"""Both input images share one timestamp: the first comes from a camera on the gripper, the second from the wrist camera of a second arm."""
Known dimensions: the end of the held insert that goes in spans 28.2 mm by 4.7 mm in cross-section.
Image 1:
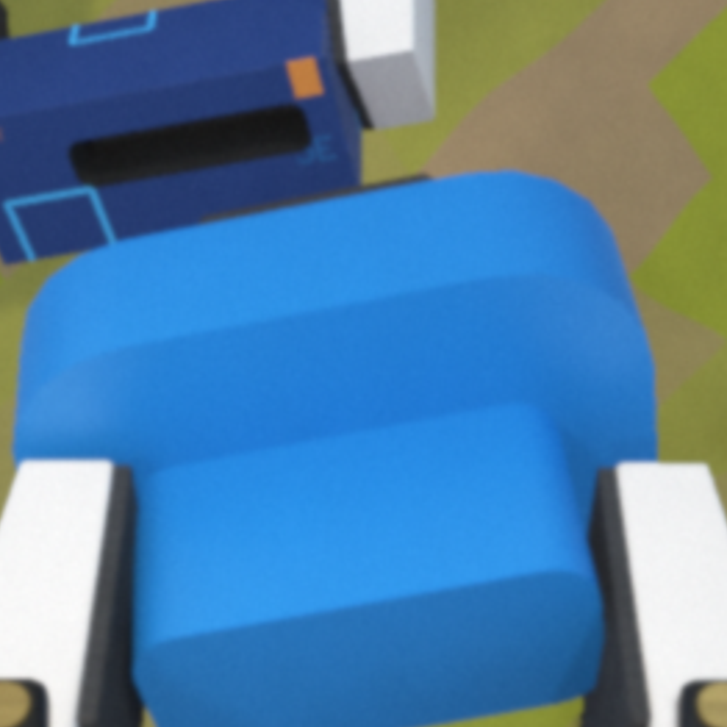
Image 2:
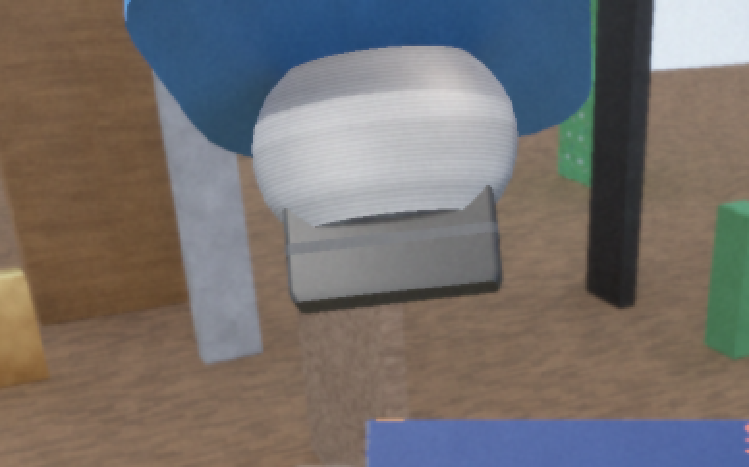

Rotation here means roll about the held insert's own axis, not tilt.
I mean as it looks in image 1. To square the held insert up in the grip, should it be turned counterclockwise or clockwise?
Clockwise
